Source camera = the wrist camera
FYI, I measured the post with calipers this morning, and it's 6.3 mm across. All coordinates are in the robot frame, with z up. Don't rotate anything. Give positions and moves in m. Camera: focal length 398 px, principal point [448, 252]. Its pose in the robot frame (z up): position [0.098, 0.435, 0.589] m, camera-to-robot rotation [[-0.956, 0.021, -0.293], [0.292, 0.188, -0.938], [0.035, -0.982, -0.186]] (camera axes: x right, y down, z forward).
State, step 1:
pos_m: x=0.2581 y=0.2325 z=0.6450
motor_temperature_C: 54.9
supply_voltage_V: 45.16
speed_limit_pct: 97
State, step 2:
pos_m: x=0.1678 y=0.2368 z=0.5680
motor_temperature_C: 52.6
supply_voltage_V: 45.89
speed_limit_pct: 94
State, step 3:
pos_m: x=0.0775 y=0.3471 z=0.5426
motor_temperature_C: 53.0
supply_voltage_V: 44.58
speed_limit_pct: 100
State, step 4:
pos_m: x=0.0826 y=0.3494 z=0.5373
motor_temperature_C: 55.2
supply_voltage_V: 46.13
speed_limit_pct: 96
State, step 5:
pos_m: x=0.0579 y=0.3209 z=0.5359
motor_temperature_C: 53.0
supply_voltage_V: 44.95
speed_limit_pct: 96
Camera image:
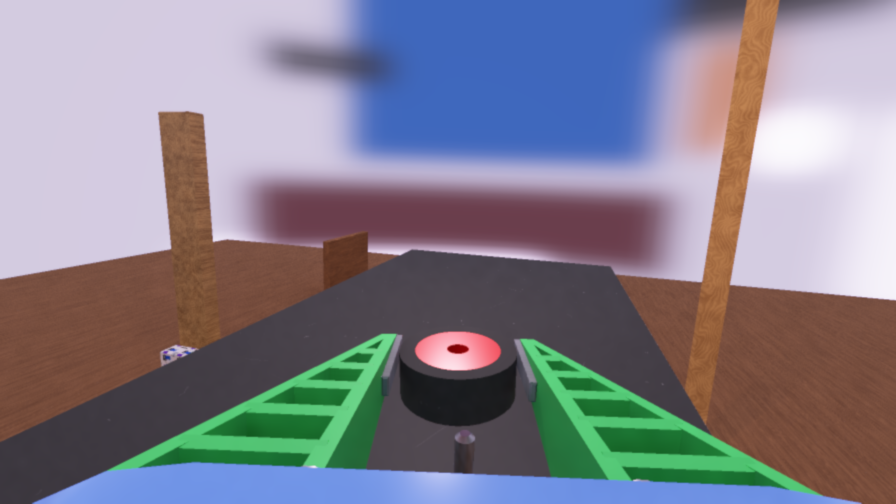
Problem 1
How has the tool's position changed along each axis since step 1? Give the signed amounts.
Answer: x=-0.2002 y=0.0884 z=-0.1091
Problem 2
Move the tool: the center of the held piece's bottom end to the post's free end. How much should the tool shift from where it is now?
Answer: x=-0.0019 y=0.0034 z=-0.0126
